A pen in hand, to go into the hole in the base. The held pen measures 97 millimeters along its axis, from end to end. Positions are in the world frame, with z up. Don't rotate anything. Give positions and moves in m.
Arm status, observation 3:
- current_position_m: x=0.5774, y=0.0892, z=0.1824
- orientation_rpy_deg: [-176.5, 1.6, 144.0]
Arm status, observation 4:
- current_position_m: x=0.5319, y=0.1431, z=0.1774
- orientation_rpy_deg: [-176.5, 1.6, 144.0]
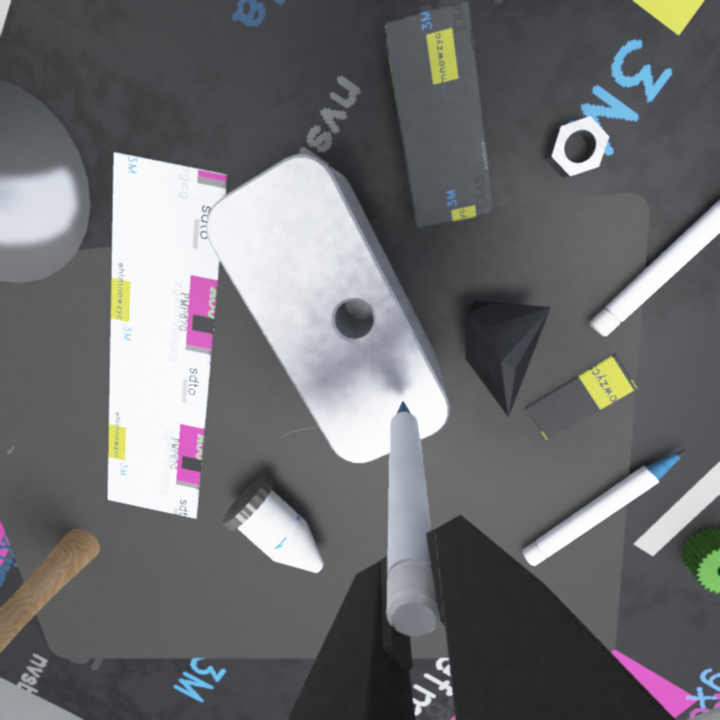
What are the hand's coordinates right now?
x=0.5319, y=0.1431, z=0.1774
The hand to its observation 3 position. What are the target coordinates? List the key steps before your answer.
Now at x=0.5319, y=0.1431, z=0.1774
Move by x=0.0455, y=-0.0539, z=0.0050
x: 0.5319 + 0.0455 = 0.5774
y: 0.1431 - 0.0539 = 0.0892
z: 0.1774 + 0.0050 = 0.1824
So: x=0.5774, y=0.0892, z=0.1824
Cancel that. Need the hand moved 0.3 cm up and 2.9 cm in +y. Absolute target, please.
x=0.5319, y=0.1721, z=0.1804
